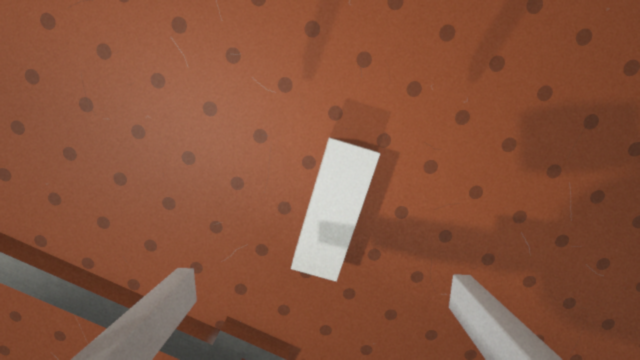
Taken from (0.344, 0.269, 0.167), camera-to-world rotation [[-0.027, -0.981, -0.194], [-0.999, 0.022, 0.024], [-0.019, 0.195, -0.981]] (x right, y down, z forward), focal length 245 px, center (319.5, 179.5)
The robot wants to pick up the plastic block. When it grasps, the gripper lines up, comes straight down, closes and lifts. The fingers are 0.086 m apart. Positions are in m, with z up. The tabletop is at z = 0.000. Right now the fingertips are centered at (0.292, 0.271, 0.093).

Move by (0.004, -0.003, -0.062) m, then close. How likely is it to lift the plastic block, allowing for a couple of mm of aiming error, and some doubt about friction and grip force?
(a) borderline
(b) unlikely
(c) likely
b
